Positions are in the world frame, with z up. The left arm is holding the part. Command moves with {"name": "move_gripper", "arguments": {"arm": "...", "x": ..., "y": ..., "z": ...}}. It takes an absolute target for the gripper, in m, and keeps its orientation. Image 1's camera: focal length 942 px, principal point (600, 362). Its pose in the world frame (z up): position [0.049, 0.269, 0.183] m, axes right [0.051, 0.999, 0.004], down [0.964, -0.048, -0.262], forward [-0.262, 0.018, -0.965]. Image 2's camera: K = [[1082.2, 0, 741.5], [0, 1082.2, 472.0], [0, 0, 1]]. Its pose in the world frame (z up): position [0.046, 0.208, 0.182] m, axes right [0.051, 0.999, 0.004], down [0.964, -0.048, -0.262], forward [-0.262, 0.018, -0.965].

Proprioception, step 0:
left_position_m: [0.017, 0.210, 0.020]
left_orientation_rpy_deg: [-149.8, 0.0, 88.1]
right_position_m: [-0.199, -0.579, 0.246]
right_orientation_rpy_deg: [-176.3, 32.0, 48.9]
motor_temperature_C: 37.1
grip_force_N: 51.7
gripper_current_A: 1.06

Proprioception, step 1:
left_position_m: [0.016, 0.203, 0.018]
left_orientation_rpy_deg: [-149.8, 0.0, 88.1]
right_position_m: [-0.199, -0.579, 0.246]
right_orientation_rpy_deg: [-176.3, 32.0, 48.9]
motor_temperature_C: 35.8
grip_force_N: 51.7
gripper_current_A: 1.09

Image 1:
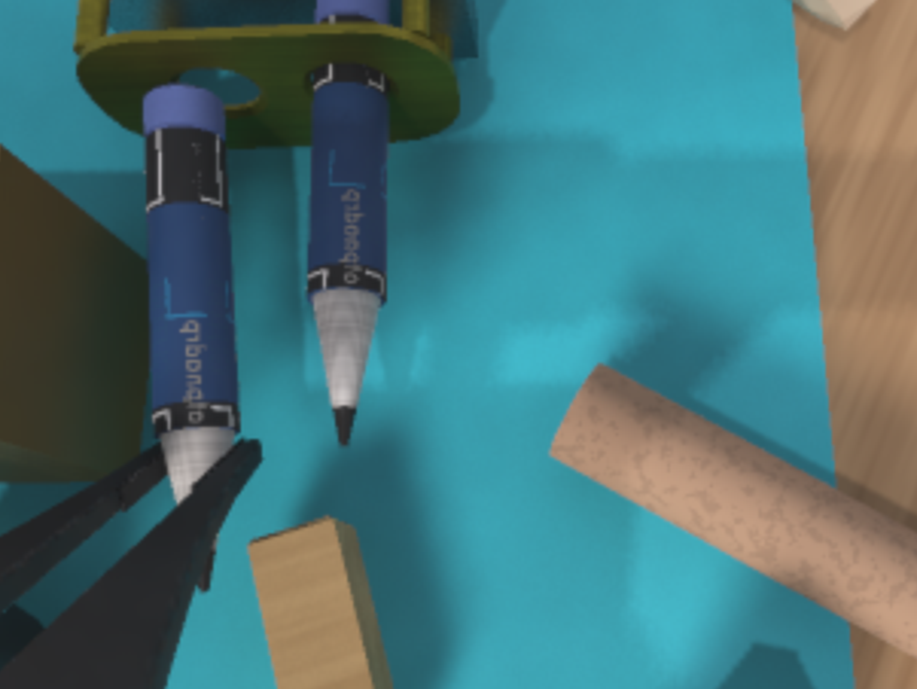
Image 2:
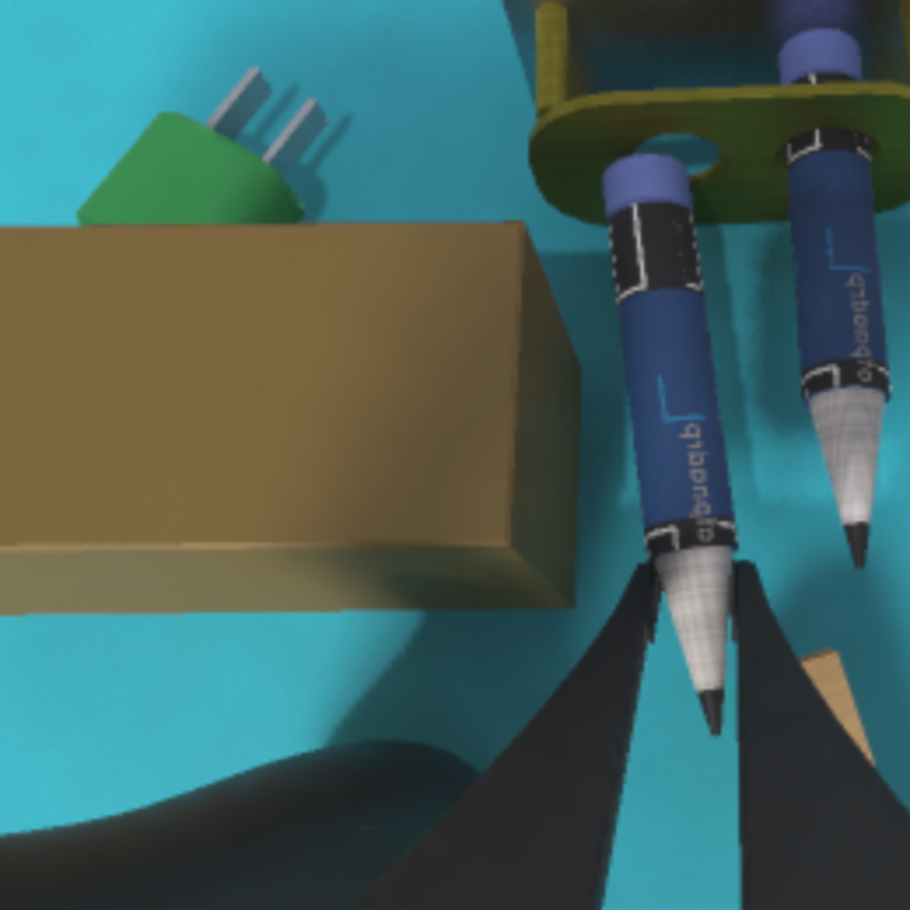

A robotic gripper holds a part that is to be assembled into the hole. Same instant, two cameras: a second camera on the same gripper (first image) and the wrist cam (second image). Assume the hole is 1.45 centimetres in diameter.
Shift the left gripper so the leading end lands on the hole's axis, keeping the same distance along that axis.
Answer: {"name": "move_gripper", "arguments": {"arm": "left", "x": 0.016, "y": 0.208, "z": 0.015}}
